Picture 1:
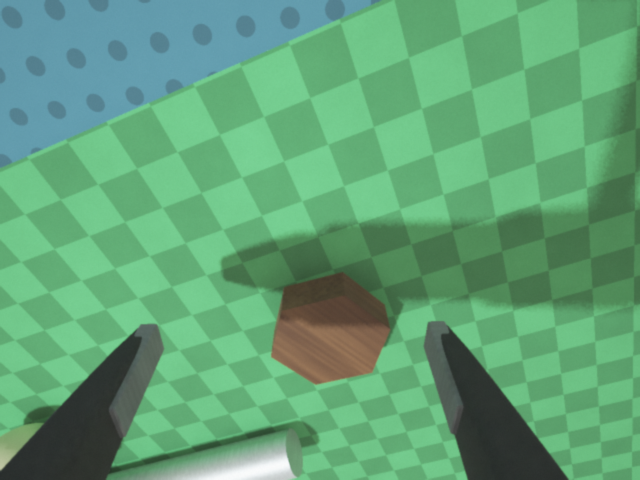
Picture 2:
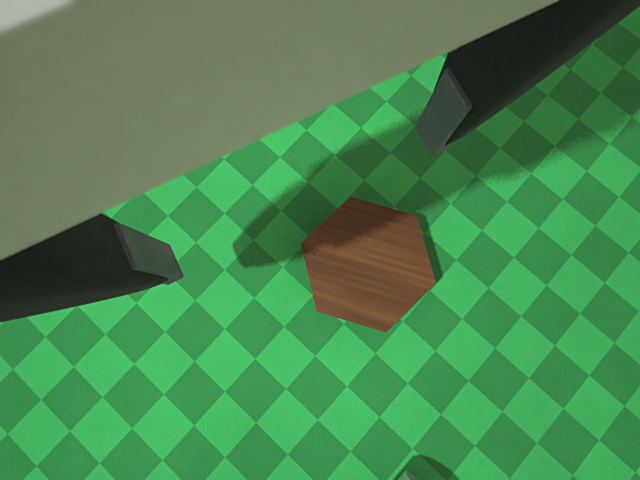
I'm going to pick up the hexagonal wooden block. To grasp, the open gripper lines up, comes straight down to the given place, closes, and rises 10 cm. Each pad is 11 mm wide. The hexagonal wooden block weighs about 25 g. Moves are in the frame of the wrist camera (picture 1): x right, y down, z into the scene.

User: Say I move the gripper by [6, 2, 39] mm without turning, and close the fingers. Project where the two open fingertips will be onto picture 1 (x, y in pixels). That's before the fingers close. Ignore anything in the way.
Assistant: [206, 320] and [416, 318]

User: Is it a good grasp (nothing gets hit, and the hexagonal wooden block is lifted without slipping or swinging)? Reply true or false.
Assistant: true

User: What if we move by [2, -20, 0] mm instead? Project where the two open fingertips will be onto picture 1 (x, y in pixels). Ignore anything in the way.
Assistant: [166, 283] and [429, 281]

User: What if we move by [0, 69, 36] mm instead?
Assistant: [191, 464] and [405, 462]
